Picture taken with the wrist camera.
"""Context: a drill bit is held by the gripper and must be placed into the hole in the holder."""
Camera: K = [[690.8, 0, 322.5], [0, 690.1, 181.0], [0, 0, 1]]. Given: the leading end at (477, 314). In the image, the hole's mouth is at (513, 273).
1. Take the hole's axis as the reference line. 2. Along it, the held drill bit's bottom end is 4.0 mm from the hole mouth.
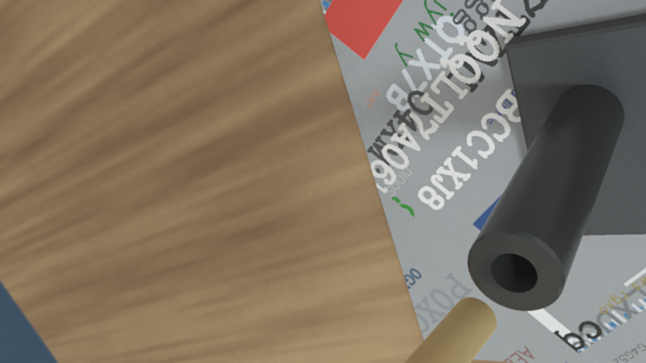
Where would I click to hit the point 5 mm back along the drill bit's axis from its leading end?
(457, 338)
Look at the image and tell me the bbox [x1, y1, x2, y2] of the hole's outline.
[490, 253, 537, 292]
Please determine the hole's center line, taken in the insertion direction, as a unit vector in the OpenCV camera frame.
[0.47, -0.45, 0.76]
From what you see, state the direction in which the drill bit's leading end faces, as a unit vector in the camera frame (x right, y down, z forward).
[0.59, -0.38, 0.71]
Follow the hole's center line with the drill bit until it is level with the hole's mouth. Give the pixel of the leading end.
(488, 293)
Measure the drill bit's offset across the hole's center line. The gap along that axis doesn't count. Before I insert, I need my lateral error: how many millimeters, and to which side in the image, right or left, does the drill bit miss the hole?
1.5 mm, left
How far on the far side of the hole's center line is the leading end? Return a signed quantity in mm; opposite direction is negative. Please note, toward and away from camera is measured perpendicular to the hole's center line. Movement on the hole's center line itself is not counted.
4.3
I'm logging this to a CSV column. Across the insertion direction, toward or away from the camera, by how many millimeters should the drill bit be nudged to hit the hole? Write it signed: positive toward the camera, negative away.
4.3
